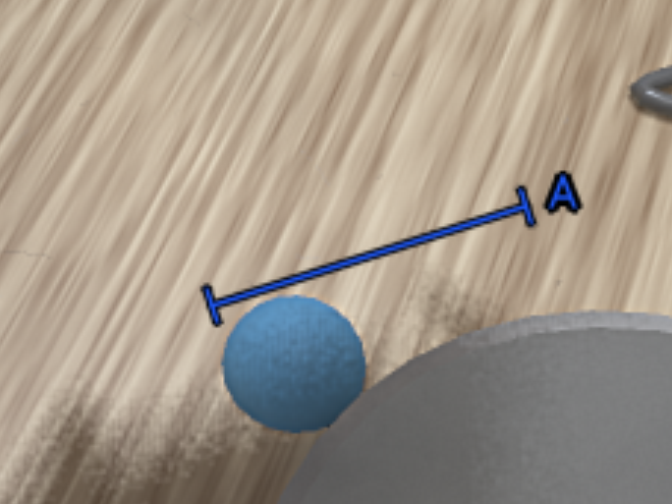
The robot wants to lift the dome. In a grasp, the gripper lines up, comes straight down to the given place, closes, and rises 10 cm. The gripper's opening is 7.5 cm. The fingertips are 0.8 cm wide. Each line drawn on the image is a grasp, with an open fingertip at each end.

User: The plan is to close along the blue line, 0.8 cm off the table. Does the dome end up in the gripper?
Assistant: No
